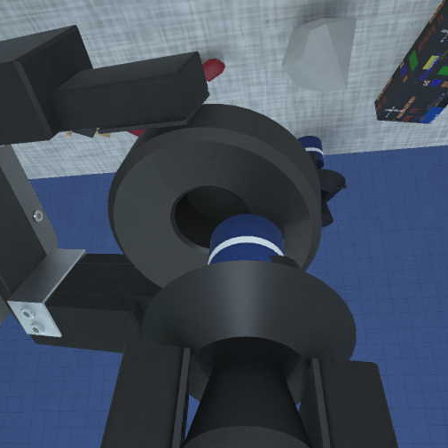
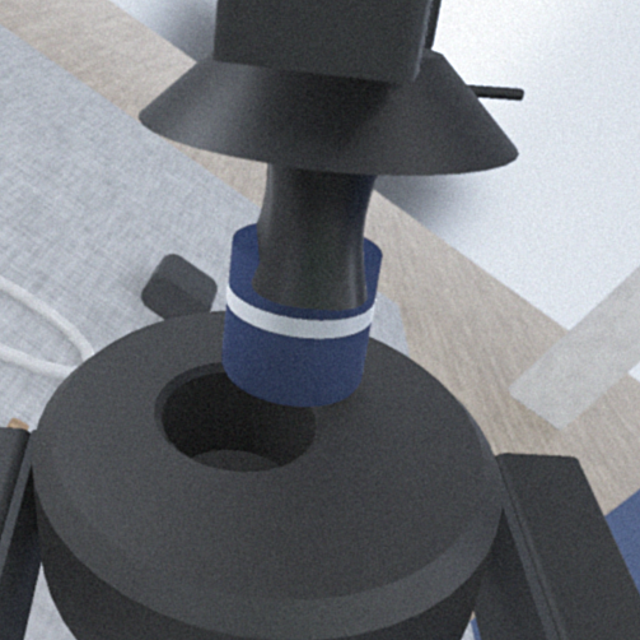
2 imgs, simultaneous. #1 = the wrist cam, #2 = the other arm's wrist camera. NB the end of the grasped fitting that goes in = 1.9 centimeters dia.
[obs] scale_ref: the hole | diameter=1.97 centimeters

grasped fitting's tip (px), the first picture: (246, 242)
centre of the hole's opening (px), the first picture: (211, 221)
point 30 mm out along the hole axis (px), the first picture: (188, 302)
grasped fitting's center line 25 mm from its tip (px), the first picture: (247, 312)
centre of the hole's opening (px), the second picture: (239, 411)
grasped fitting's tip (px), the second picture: (290, 369)
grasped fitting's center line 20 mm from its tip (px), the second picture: (308, 231)
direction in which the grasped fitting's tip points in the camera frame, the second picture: [-0.06, 0.93, 0.37]
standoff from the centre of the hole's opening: 1 mm
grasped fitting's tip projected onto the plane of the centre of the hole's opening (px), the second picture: (289, 375)
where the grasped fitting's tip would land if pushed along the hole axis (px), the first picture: (247, 239)

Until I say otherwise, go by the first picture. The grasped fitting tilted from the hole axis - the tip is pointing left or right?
left

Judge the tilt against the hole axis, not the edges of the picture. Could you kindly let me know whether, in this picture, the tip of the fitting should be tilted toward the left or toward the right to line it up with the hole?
The tip should be tilted toward the right.

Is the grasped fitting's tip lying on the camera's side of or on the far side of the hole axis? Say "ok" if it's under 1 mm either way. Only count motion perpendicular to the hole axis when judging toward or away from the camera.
far side

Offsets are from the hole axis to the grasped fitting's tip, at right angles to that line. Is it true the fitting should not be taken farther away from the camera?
Yes

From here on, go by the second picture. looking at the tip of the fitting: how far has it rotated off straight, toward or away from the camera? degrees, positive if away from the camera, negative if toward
-6°
